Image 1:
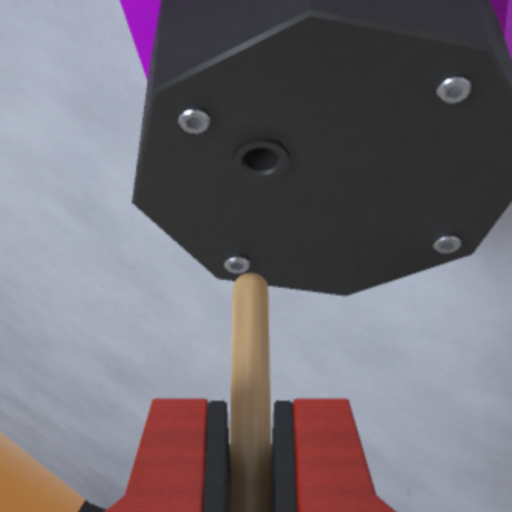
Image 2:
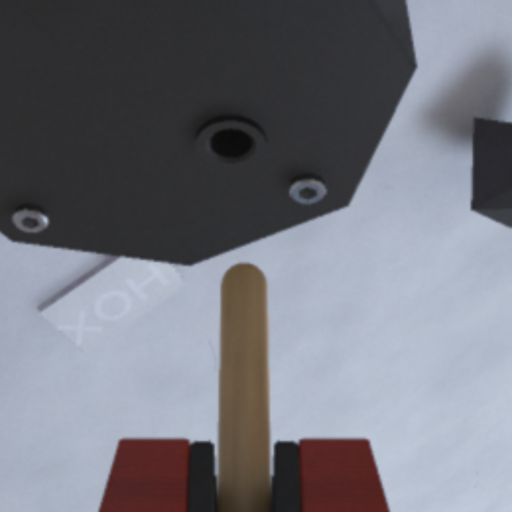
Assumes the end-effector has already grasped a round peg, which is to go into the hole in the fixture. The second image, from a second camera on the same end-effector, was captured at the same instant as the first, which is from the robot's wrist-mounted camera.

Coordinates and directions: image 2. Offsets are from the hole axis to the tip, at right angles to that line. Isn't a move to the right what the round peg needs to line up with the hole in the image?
No
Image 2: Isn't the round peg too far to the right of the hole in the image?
Yes
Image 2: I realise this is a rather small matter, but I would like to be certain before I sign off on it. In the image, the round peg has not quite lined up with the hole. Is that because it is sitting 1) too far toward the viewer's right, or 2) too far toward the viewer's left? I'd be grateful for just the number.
1
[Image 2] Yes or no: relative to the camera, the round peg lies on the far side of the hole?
No
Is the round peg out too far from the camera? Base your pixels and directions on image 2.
No
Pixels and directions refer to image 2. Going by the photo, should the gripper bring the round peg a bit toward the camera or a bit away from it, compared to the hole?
A bit away from the camera, 2 mm.
